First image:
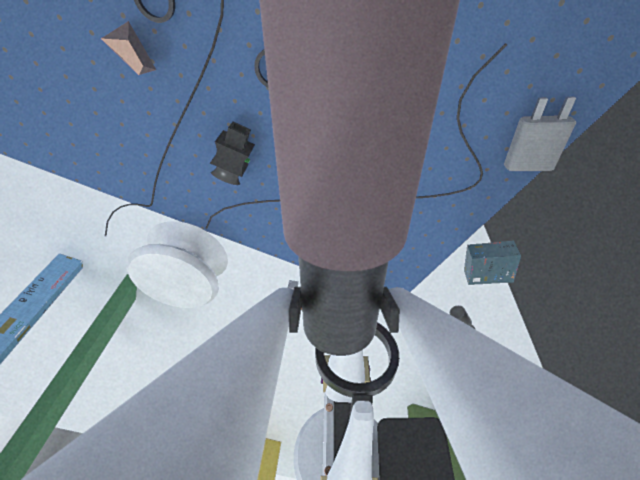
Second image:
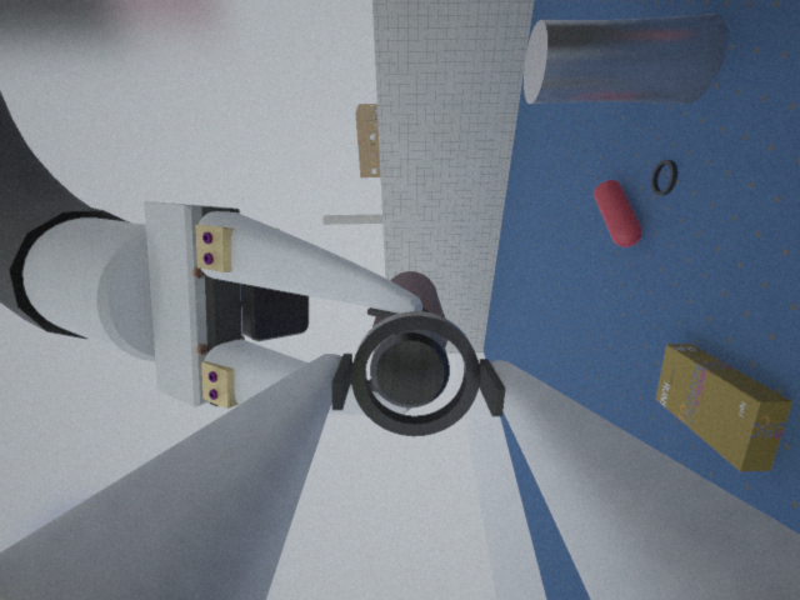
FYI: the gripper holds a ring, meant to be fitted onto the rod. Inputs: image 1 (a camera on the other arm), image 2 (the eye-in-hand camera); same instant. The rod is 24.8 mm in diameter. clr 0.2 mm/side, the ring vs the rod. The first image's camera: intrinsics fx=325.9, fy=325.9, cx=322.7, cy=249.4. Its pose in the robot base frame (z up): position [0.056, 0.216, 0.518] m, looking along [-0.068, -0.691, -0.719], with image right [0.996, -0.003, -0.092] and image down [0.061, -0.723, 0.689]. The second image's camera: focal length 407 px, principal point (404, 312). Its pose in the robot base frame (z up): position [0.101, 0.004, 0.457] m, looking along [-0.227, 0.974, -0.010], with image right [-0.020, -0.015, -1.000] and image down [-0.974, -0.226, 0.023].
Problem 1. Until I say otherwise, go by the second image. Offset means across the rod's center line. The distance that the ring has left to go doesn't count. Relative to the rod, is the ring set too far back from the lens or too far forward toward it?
Too far forward toward the lens, 7 mm.
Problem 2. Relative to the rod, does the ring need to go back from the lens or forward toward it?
Back from the lens, 7 mm.
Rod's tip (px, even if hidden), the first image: (339, 326)
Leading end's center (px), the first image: (357, 350)
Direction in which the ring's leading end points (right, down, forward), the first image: [0.01, -0.73, -0.69]
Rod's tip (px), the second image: (409, 373)
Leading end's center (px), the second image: (415, 371)
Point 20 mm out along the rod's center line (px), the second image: (409, 402)
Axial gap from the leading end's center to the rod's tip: 17 mm
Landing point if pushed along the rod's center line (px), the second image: (414, 350)
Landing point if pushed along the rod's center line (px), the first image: (360, 324)
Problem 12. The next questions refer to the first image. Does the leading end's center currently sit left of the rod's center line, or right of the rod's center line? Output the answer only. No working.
Right
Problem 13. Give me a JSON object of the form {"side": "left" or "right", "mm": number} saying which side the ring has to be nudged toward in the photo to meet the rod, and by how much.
{"side": "left", "mm": 7}
